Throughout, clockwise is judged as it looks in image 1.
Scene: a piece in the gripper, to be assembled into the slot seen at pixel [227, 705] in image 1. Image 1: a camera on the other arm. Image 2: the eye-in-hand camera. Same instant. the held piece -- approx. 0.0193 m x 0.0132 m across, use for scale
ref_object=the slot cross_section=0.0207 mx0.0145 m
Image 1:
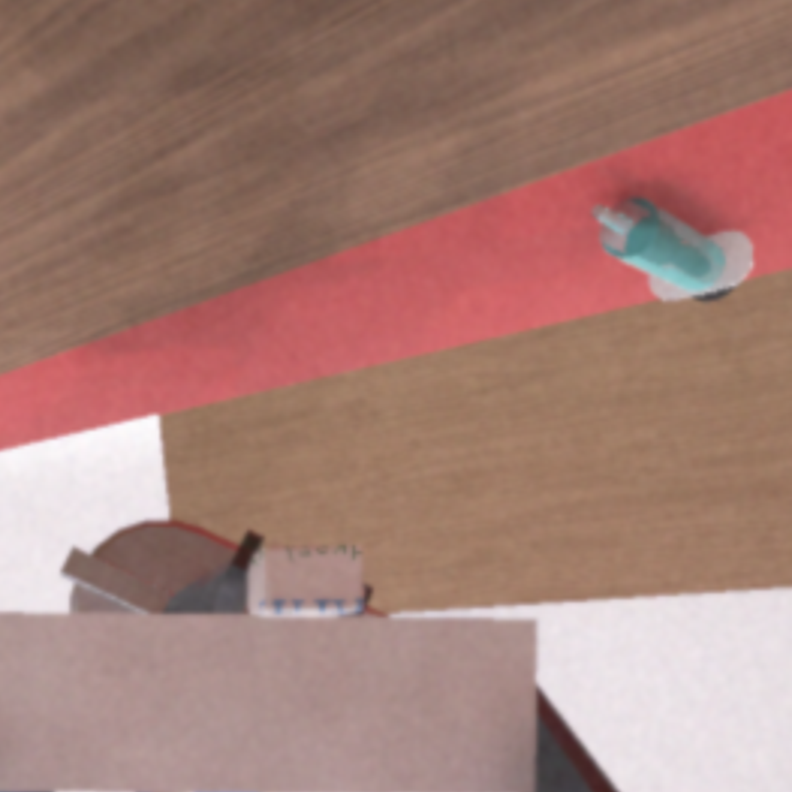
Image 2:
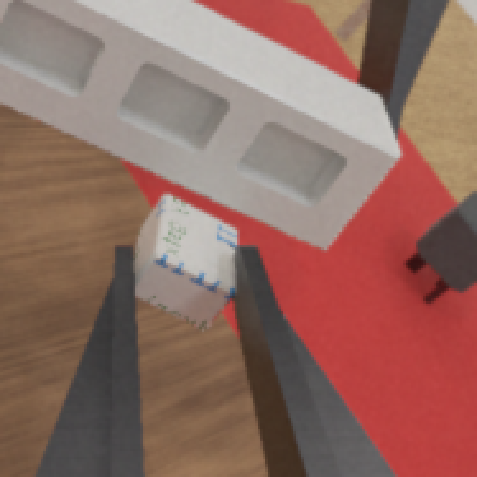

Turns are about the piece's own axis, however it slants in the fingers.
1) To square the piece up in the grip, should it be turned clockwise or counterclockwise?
Clockwise
